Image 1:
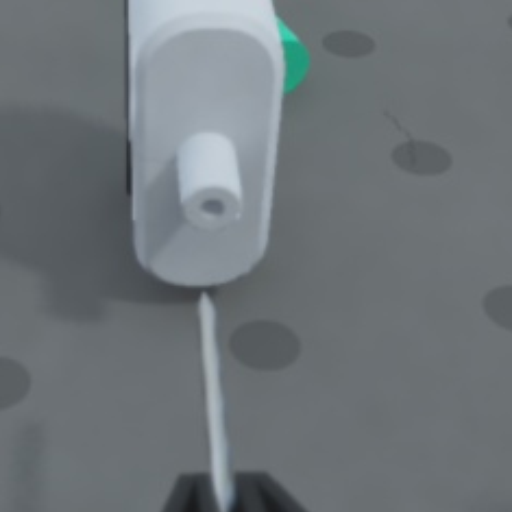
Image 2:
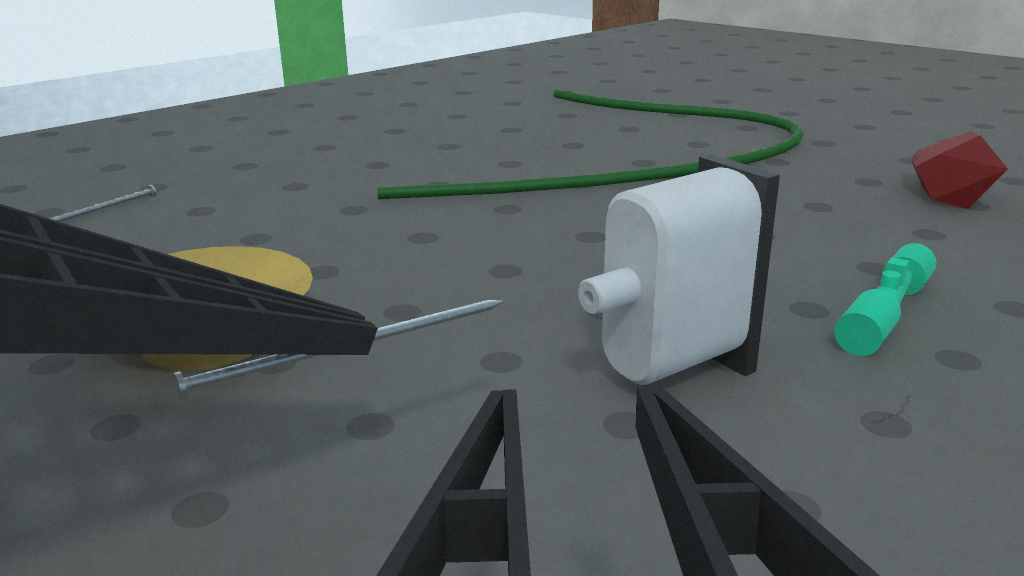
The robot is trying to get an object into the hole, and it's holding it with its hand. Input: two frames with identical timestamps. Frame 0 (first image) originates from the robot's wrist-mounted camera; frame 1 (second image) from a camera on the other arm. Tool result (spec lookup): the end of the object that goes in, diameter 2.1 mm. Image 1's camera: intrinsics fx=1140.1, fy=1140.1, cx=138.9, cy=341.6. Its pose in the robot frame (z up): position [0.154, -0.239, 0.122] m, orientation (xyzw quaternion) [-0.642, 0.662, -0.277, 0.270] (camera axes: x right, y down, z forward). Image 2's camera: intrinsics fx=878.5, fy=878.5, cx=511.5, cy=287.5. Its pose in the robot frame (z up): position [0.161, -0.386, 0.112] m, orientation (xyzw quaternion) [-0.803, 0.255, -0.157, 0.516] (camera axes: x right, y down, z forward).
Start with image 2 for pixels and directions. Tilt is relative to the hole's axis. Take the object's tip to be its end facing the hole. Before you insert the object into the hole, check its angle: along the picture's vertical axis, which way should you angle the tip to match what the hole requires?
Up
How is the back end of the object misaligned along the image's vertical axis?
Tilted up
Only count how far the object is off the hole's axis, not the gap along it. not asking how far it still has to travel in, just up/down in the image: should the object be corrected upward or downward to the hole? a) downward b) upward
a
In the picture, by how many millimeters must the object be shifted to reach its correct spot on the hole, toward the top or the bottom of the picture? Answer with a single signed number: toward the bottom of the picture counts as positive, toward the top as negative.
+4.8 mm
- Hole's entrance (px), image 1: (212, 208)
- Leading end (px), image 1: (204, 293)
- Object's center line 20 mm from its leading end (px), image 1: (215, 418)
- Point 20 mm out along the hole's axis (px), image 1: (225, 312)
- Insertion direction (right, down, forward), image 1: [-0.03, -0.70, 0.71]
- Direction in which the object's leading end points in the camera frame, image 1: [-0.02, -0.67, 0.74]
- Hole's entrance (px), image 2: (588, 297)
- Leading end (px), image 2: (502, 301)
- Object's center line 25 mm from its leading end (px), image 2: (394, 329)
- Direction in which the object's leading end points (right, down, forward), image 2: [0.83, -0.21, 0.52]
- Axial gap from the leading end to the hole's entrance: 20.8 mm
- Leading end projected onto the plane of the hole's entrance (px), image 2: (581, 277)
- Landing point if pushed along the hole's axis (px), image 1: (192, 184)
